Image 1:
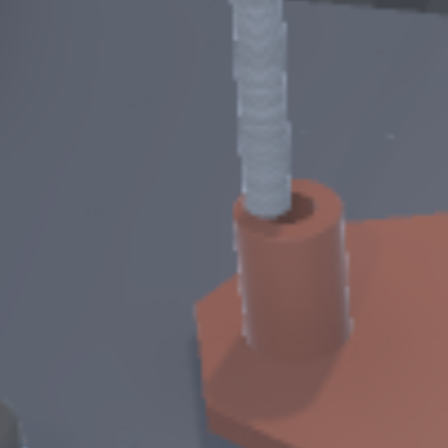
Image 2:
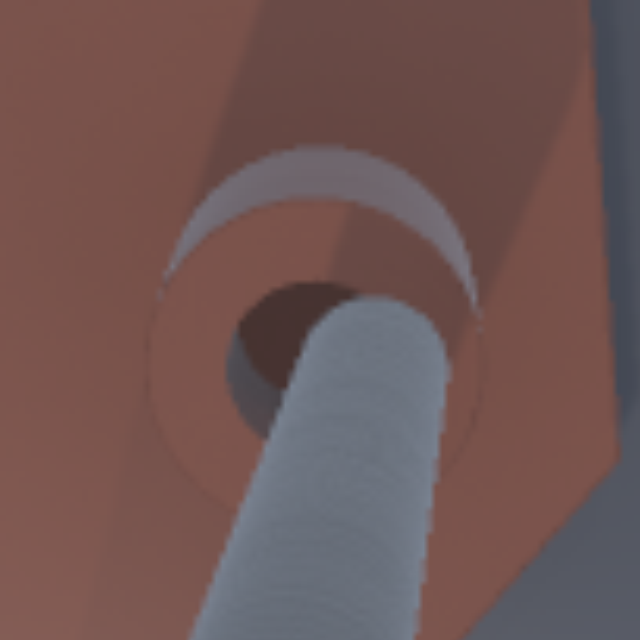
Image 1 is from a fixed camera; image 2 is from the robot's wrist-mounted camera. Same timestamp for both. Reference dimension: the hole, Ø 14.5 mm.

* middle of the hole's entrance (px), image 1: (287, 208)
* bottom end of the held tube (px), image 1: (267, 203)
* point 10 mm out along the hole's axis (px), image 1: (284, 174)
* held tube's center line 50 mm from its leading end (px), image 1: (258, 27)
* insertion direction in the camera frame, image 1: [0.01, 0.71, 0.71]
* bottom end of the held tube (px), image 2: (374, 370)
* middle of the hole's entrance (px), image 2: (314, 368)
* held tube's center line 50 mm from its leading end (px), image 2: (346, 479)
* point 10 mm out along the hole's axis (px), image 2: (312, 389)
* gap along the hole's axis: 1.6 mm
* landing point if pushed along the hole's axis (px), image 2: (374, 367)
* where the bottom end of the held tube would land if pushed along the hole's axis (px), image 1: (268, 209)
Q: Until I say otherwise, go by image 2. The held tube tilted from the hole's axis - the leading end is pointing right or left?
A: right
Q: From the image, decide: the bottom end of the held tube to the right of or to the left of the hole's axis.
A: right
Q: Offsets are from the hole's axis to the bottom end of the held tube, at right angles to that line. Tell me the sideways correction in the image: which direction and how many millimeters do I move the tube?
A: Left, 4.9 mm
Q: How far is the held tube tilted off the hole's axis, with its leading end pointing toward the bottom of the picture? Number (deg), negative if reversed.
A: +1
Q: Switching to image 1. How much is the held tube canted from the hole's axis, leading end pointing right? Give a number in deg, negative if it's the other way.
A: -2
